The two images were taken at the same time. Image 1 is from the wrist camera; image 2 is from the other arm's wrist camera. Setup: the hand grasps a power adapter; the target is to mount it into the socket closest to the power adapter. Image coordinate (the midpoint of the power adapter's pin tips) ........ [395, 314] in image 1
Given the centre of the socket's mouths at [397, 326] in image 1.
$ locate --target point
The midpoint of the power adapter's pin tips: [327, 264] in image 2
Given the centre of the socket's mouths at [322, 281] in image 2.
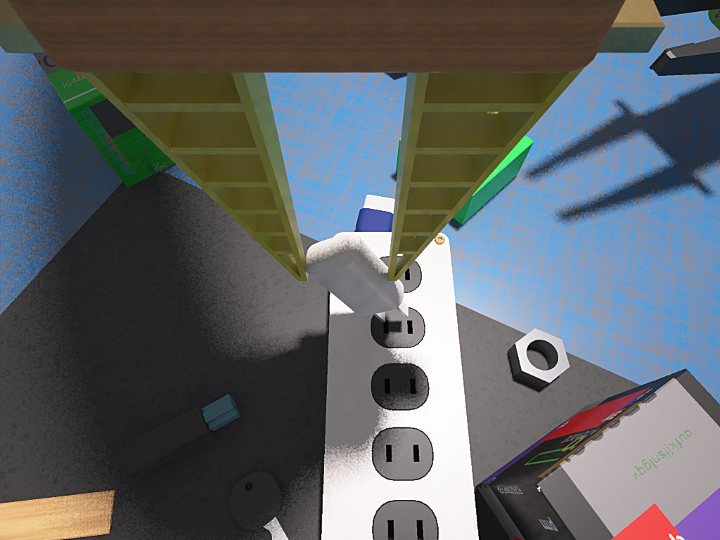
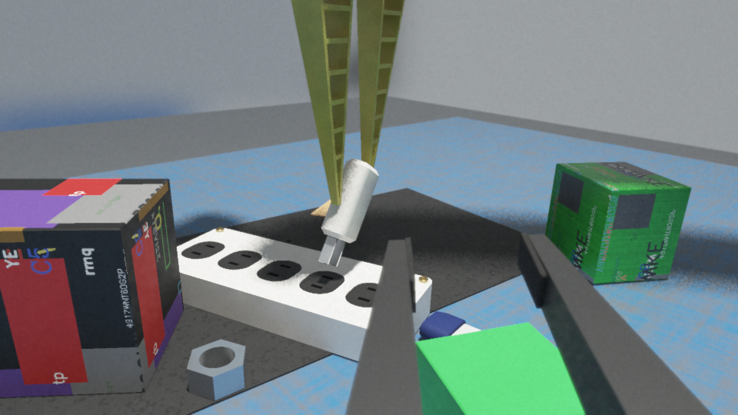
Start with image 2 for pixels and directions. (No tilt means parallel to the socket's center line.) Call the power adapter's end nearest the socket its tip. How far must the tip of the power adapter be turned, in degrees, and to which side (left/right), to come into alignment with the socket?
20.6 degrees, right
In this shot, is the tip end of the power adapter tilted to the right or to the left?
It's tilted to the left.
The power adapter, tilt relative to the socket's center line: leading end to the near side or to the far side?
Near side
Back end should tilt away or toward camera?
toward
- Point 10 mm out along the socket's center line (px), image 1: [399, 320]
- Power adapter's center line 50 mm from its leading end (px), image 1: [344, 265]
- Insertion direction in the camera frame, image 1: [0.00, 0.44, 0.90]
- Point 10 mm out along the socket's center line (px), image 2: [322, 266]
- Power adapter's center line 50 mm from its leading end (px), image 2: [356, 185]
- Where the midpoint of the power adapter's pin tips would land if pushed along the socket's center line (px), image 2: [327, 281]
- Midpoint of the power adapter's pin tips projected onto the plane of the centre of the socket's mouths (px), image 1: [394, 322]
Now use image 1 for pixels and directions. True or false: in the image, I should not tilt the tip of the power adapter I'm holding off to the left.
False
